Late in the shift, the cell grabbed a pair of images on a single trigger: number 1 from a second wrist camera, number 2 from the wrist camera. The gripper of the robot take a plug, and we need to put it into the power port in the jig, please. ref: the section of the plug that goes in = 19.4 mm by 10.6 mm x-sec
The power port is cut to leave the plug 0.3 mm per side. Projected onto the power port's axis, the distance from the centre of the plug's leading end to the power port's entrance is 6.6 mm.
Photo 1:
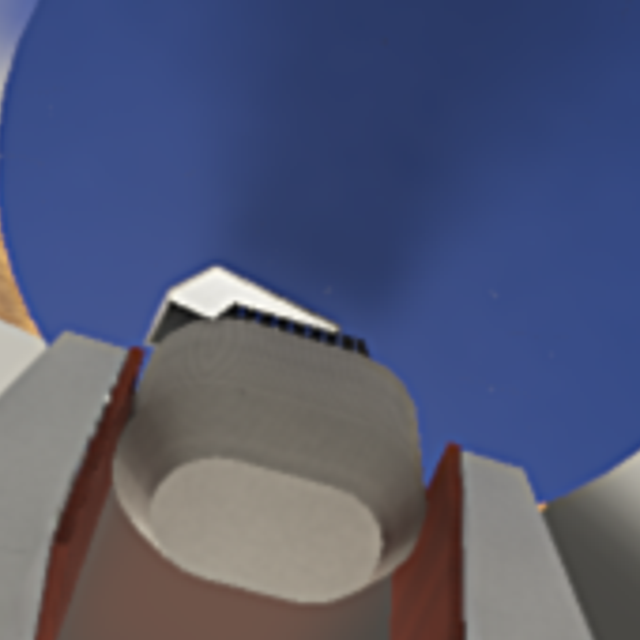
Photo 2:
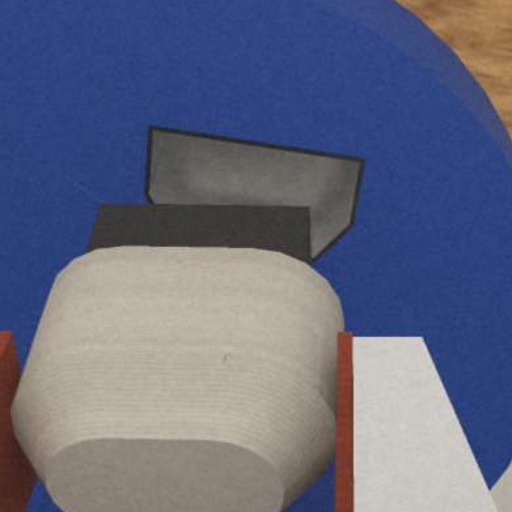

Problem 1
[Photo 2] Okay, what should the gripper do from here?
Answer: Tilt the plug's tail end 8° nearer to the camera, pivoting on its tip. Turn it 9° clockwise, as seen from its tail end. Move the plug 3.1 mm to the right and 2.9 mm nearer to the camera. Then slide it straight in.
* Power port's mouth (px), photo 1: (253, 340)
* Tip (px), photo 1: (284, 366)
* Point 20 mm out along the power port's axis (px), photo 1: (224, 449)
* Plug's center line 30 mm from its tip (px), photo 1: (266, 526)
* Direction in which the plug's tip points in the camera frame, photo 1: [-0.08, -0.51, 0.85]
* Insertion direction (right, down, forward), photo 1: [-0.01, -0.61, 0.79]
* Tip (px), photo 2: (210, 249)
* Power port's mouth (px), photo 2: (251, 199)
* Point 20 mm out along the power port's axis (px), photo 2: (235, 302)
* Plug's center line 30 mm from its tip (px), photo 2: (167, 479)
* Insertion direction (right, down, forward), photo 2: [-0.01, -0.61, 0.79]
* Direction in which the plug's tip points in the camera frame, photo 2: [0.02, -0.71, 0.70]
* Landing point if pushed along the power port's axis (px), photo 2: (216, 218)
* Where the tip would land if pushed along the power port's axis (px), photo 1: (291, 333)
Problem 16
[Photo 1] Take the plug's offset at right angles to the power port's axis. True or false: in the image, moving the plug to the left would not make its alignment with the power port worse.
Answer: True
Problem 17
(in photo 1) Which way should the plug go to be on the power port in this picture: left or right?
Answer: left
